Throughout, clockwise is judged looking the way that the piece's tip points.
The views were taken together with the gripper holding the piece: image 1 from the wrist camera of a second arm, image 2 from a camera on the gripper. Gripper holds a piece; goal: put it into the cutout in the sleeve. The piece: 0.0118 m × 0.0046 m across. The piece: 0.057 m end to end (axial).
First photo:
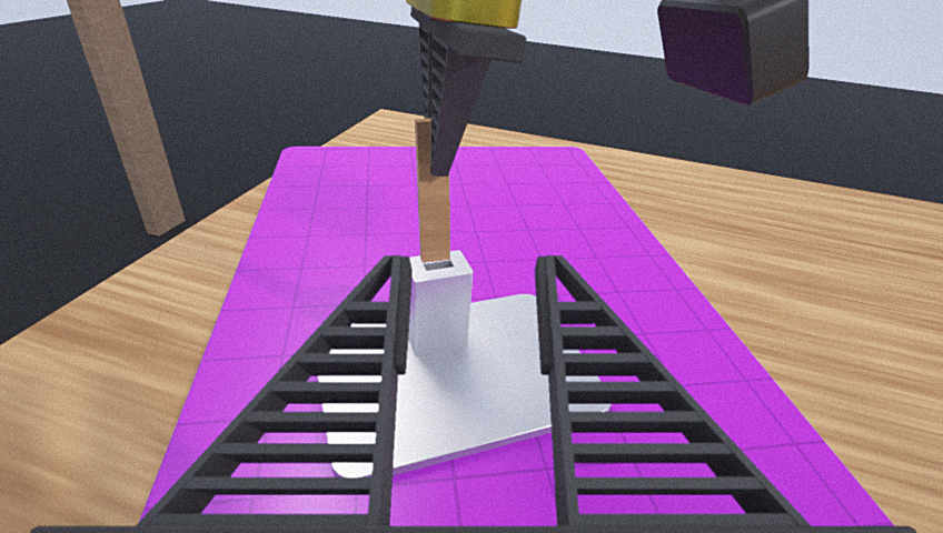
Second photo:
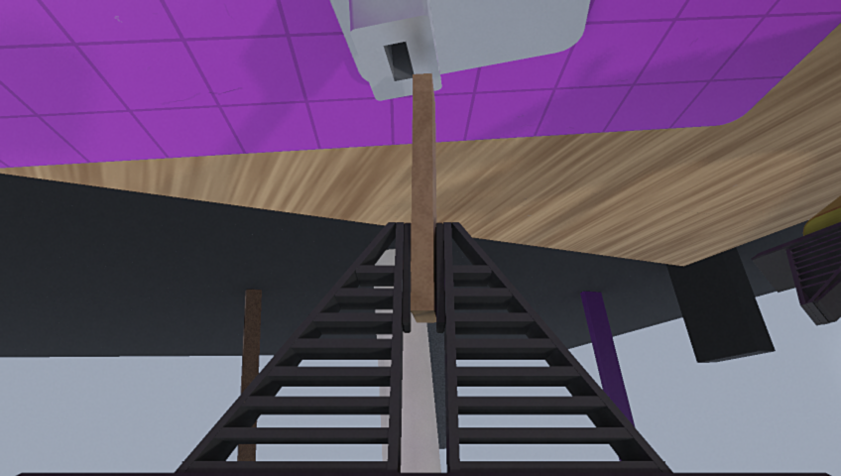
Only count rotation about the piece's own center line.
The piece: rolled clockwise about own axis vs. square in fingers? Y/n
No
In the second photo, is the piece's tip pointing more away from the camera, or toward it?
Away
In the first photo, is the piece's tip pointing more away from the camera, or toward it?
Away
